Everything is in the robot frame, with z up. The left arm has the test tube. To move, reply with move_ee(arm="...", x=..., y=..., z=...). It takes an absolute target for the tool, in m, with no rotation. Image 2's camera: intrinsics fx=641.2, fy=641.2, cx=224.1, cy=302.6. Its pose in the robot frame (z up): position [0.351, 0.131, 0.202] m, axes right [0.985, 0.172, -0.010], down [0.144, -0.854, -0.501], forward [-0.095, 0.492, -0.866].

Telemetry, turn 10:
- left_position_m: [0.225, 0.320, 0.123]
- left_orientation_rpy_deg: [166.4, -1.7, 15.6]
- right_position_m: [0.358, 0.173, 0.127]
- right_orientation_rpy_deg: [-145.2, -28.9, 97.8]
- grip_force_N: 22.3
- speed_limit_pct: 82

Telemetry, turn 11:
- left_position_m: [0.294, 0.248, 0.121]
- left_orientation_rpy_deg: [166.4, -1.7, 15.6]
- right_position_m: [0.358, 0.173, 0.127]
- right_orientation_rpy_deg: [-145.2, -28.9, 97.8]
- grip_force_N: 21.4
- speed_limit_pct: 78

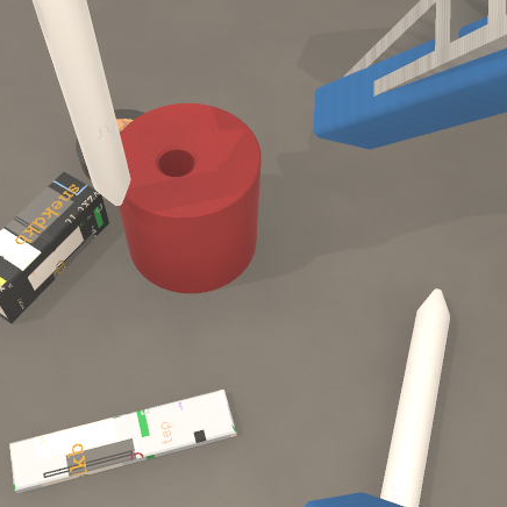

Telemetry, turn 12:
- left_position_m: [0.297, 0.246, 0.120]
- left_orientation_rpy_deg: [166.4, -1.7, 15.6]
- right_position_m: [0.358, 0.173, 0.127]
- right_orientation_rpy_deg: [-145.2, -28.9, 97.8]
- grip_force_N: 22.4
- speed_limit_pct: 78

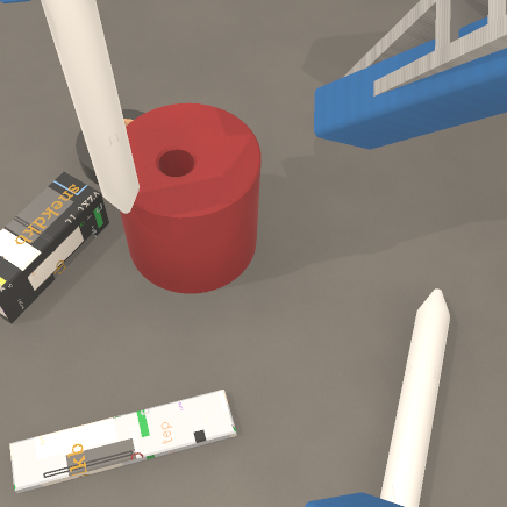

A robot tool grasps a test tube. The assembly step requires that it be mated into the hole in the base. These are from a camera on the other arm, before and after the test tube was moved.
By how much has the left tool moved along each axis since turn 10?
[0.072, -0.074, -0.003]

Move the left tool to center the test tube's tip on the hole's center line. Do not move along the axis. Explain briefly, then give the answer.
Now at [0.297, 0.246, 0.120]
Move by [0.011, 0.022, 0.000]
x: 0.297 + 0.011 = 0.308
y: 0.246 + 0.022 = 0.268
z: 0.120 + 0.000 = 0.120
=> move_ee(arm="left", x=0.308, y=0.268, z=0.120)
